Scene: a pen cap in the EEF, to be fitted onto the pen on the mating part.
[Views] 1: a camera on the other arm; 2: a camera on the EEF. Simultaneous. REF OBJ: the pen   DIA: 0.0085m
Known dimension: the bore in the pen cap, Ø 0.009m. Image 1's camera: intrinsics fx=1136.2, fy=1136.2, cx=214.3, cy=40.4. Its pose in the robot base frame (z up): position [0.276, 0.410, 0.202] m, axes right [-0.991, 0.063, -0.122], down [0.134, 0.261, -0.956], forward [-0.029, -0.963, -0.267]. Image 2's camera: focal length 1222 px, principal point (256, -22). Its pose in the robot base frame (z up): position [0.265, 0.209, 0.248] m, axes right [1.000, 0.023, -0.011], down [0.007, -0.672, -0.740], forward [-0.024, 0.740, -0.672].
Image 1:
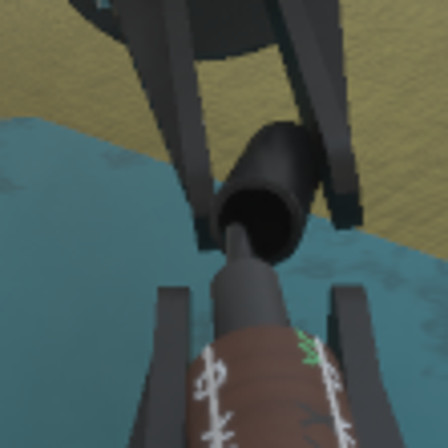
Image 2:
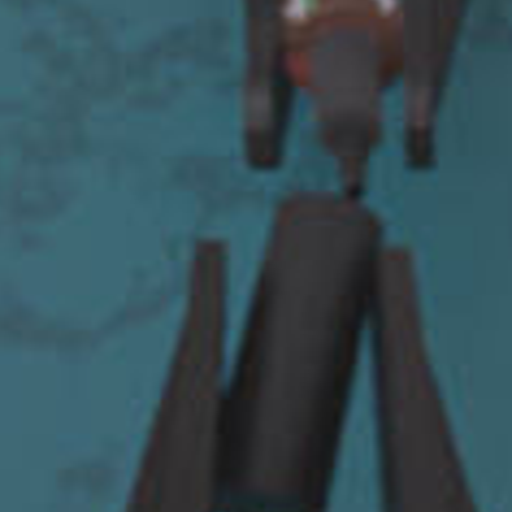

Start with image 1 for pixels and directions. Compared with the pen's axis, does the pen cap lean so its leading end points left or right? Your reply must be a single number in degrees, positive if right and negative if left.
-12

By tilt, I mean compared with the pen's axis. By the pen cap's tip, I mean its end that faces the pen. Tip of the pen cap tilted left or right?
Left

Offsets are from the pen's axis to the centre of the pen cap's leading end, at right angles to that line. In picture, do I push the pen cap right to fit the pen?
No

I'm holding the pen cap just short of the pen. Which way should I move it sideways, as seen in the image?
Left.

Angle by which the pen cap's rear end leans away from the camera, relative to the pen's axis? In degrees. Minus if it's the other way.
+19

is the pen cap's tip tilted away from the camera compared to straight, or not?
no
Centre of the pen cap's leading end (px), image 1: (255, 223)
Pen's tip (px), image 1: (235, 233)
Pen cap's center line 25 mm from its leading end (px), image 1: (280, 168)
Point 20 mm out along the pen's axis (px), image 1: (220, 145)
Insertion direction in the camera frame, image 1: [0.08, 0.43, -0.90]
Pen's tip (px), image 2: (354, 194)
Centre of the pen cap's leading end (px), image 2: (330, 219)
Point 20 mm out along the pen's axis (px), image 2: (363, 342)
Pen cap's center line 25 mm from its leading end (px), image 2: (272, 458)
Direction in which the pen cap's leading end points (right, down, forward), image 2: [0.25, -0.75, 0.62]
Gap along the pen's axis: 2.8 mm
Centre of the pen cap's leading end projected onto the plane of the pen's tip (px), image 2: (329, 201)
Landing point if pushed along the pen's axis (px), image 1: (258, 236)

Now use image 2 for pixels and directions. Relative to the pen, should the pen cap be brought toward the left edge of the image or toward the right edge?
It should be brought toward the right edge.

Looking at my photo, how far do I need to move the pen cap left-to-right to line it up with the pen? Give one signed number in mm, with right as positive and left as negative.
+2.6 mm
